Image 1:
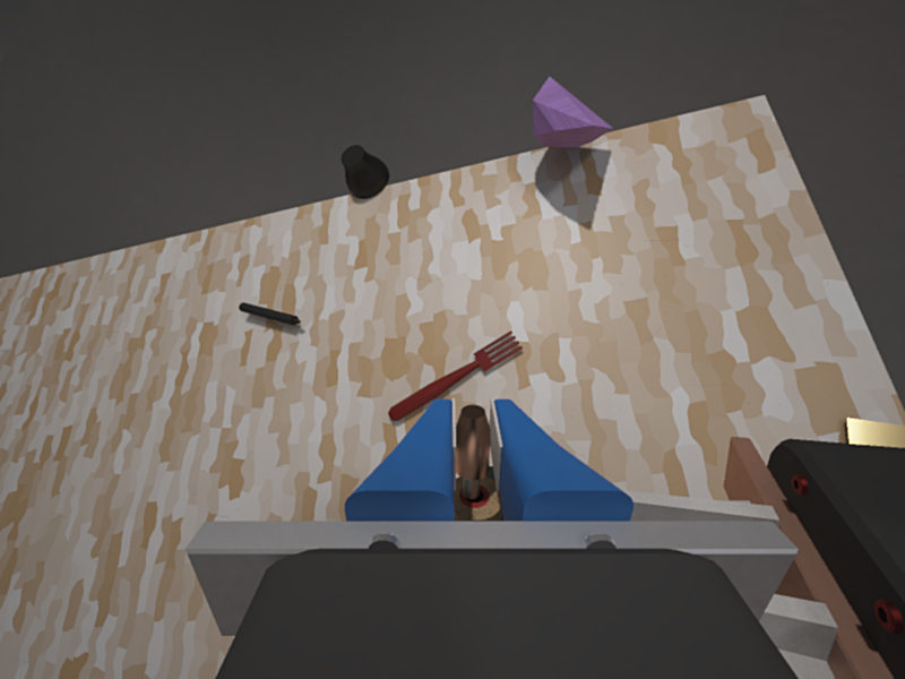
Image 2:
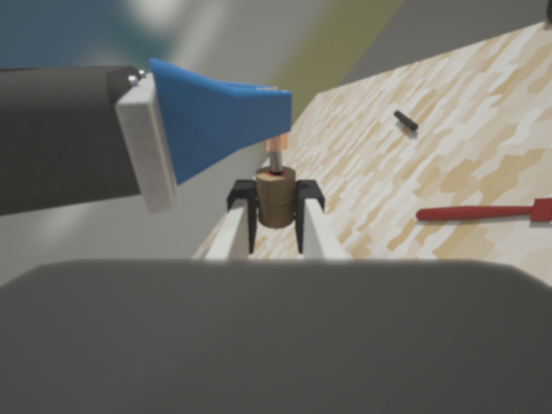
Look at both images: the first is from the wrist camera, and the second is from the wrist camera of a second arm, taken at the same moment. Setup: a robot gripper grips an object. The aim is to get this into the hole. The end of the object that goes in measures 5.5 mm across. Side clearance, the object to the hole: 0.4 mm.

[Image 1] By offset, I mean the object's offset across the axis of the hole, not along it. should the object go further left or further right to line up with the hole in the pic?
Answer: further right
